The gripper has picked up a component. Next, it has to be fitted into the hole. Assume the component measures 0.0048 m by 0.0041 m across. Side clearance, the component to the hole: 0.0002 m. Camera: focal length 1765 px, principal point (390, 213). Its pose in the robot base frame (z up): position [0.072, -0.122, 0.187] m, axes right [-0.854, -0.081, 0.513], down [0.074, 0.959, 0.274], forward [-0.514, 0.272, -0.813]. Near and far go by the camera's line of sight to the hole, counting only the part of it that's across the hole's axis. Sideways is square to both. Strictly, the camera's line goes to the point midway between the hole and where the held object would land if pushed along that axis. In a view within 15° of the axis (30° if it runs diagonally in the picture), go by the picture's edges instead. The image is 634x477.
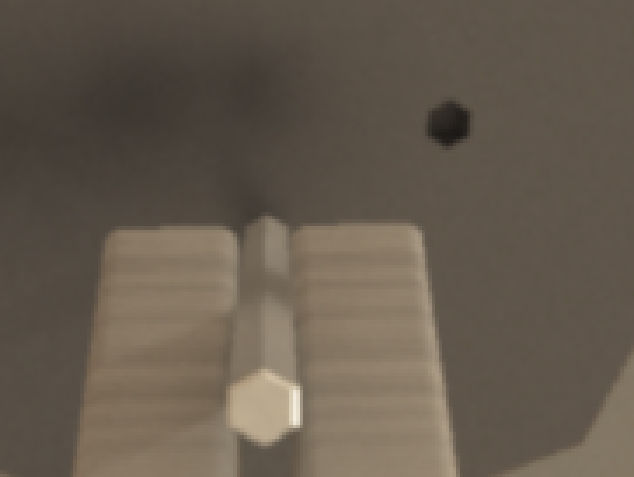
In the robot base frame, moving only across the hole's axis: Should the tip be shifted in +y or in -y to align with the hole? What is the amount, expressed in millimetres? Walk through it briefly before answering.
Move right ≈ 22.0 mm, along [-0.77, -0.57, 0.29]
Move away from the camera ≈ 0.2 mm, along [-0.53, 0.82, 0.20]
y: 22.0 × -0.57 + 0.2 × 0.82 = -12.4 mm
=> 12.4 mm -y
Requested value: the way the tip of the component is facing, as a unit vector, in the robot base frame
[-0.46, 0.16, -0.87]
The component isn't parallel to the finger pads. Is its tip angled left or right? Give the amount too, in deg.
0°
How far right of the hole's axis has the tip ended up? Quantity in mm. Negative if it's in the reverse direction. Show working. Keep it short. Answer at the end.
Tip at (266, 238), hole at (448, 124)
Gap along the axis ≈ 1.5 mm
Pushed straight in, it lands at (264, 234)
Its miss has a component of 214.3 px left
Scale that way ≈ 9.76 px/mm
Offset = 214.3 / 9.76 = 22.0 mm
=> -22.0
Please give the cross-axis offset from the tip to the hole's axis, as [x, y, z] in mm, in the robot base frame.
[-17.0, -12.3, 6.4]
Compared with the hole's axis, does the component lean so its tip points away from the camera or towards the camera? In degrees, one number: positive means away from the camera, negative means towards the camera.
+12
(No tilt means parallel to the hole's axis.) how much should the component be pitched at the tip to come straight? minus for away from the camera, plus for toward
+12°
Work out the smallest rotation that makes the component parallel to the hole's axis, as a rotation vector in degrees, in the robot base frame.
[-9, -7, 3]
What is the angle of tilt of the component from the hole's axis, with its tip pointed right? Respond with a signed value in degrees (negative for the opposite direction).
+1
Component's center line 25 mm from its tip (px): (265, 276)
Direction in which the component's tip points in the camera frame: [-0.07, -0.12, 0.99]
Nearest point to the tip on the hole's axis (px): (452, 127)
